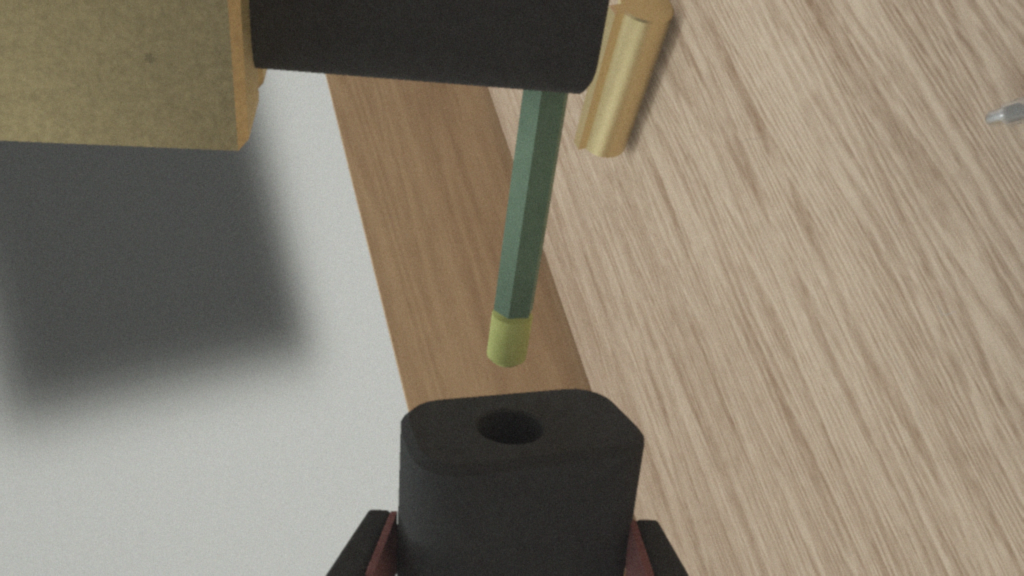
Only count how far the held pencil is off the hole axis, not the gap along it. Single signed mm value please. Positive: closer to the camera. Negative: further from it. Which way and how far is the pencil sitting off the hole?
-11.0

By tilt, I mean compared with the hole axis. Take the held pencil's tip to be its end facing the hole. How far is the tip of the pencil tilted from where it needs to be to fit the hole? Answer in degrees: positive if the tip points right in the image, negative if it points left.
-3°

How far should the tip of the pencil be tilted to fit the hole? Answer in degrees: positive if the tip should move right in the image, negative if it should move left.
+3°

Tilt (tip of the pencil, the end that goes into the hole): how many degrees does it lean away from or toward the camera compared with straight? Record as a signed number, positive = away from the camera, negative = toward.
10°

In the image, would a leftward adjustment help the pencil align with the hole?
No

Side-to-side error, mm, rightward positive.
-1.8 mm

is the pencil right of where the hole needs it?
no
